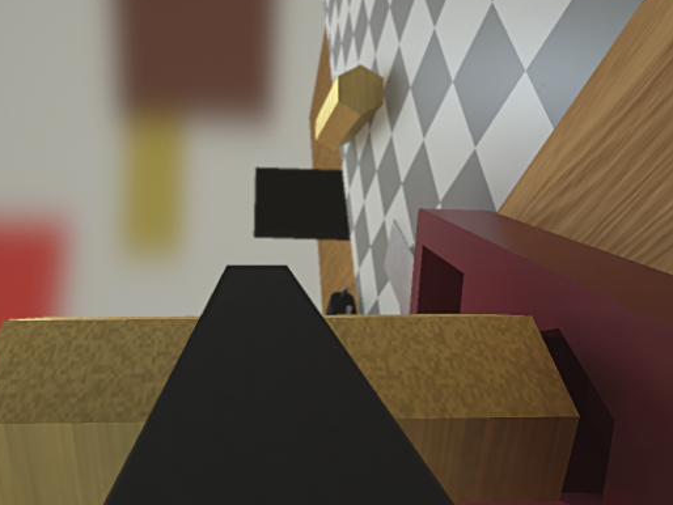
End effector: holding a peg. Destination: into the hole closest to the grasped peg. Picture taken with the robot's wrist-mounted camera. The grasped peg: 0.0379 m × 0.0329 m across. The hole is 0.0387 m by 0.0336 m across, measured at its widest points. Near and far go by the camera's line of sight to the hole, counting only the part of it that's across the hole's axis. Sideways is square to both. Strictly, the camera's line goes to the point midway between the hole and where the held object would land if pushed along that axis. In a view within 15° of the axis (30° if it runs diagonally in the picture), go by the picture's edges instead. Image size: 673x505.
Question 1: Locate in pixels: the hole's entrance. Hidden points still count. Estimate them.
(547, 412)

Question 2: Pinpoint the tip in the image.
(516, 394)

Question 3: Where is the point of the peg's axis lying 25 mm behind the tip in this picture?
(399, 396)

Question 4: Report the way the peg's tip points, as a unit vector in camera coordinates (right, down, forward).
[1.00, 0.00, 0.02]

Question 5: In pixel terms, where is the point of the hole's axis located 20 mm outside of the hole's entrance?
(456, 409)

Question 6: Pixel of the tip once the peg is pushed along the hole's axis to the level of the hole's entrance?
(556, 395)

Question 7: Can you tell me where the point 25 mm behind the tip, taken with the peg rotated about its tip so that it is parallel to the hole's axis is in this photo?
(399, 391)

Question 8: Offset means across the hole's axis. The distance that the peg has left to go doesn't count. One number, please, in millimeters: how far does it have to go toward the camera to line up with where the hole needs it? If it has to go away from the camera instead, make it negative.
-4.3 mm

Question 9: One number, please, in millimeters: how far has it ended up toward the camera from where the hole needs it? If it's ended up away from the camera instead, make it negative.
+4.3 mm

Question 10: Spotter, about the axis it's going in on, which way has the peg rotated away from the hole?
Clockwise

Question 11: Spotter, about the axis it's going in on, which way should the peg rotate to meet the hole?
Counterclockwise

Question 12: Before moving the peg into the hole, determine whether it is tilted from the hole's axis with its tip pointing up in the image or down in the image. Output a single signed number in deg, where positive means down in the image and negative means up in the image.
-2

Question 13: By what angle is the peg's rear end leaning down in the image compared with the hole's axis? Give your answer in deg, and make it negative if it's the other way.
2
